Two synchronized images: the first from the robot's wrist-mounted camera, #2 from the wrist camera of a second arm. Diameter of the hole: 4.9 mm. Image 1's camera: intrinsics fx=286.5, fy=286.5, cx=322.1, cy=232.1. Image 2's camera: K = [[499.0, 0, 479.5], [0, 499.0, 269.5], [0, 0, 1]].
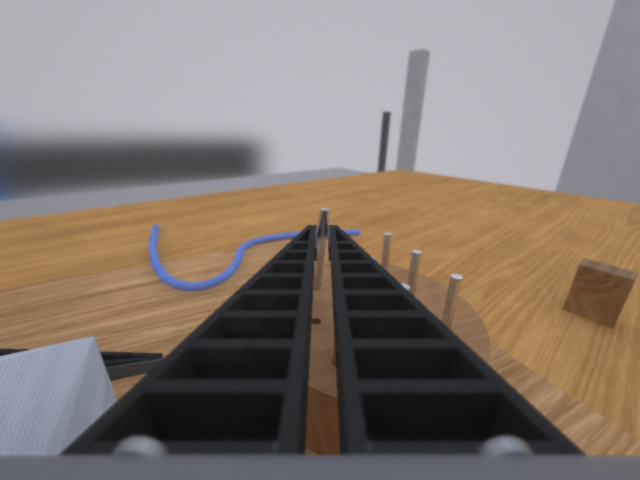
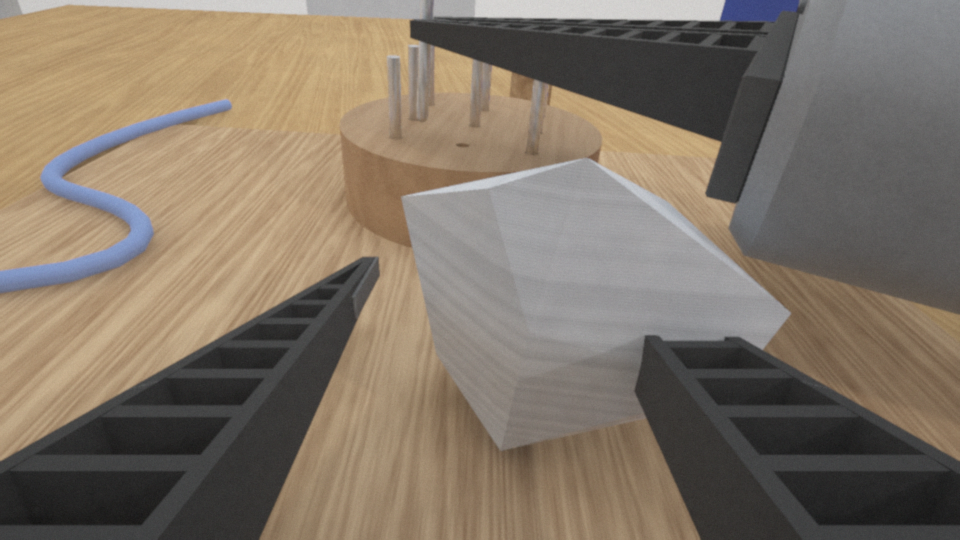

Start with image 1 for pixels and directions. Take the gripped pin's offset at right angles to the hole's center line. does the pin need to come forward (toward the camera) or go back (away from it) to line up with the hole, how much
forward, 19 mm
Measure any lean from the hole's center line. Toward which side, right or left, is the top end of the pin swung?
right
